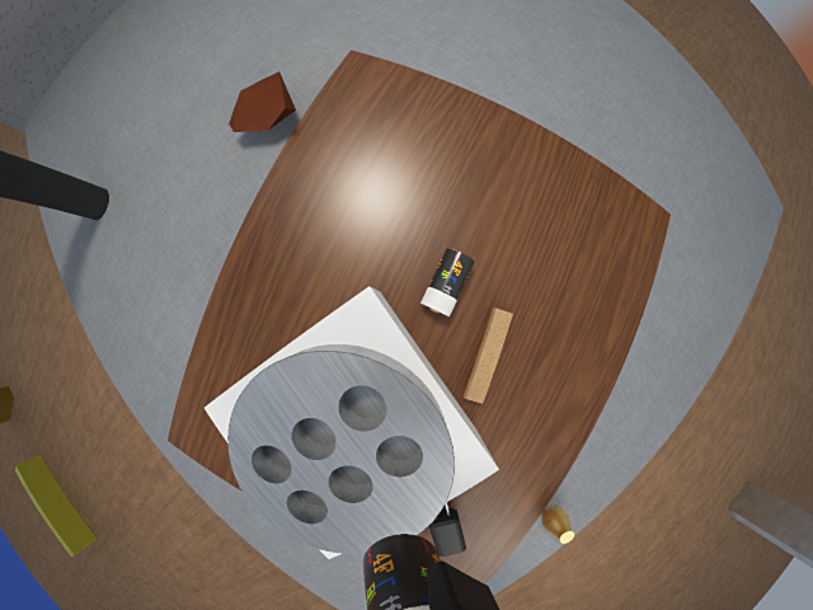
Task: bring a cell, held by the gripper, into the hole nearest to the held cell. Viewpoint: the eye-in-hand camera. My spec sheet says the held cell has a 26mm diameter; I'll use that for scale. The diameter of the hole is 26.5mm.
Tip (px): [400, 561]
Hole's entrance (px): [399, 457]
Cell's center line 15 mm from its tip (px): [407, 588]
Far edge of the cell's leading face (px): [399, 586]
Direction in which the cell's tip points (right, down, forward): [-0.16, 0.07, 0.99]
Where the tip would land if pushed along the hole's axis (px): [402, 462]
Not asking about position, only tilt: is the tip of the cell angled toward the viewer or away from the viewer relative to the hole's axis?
Away
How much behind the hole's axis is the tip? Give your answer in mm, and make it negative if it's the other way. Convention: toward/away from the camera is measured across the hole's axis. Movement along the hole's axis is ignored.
3
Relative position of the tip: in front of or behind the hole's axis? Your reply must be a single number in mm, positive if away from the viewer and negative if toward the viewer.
3
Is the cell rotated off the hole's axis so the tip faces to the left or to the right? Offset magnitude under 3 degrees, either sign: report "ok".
Left
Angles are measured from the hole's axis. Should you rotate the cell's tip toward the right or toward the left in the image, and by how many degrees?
Toward the right, 9°
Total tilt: 10 degrees
